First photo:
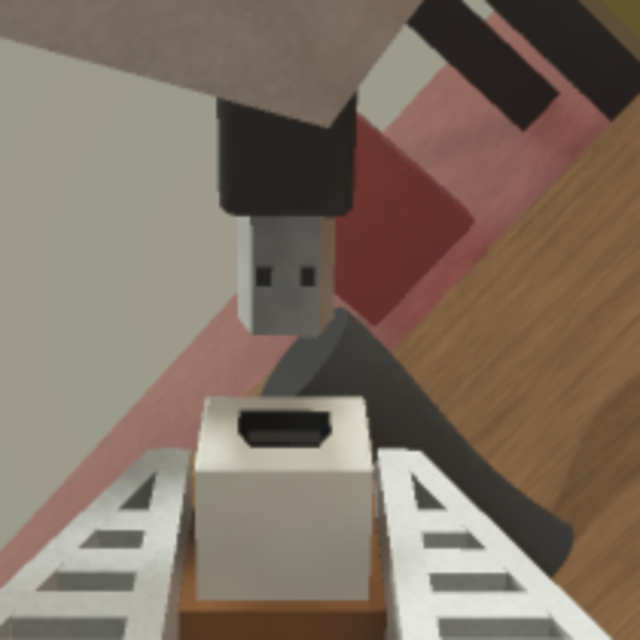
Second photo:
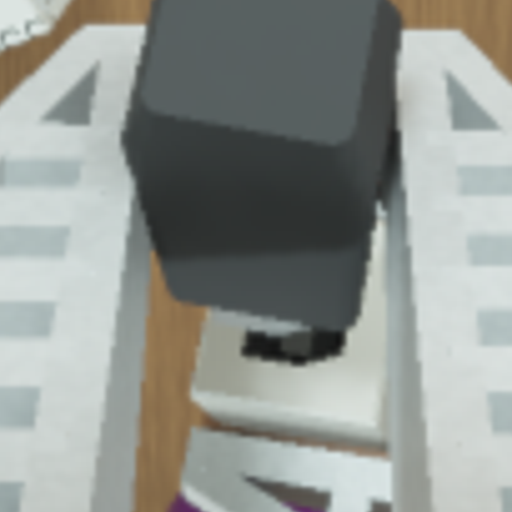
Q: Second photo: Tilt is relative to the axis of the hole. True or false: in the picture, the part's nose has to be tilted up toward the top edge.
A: False
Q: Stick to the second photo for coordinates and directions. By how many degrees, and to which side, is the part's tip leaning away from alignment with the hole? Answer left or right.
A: 8 degrees, left
